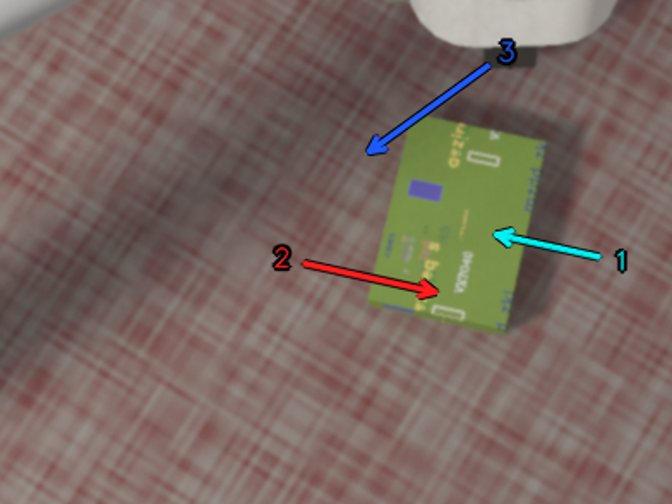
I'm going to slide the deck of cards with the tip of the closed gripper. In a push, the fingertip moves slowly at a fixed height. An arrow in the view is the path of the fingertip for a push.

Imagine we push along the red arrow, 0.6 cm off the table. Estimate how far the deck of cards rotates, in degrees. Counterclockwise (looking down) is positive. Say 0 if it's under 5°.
34

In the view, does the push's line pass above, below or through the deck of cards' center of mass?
Below it

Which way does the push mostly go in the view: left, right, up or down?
right
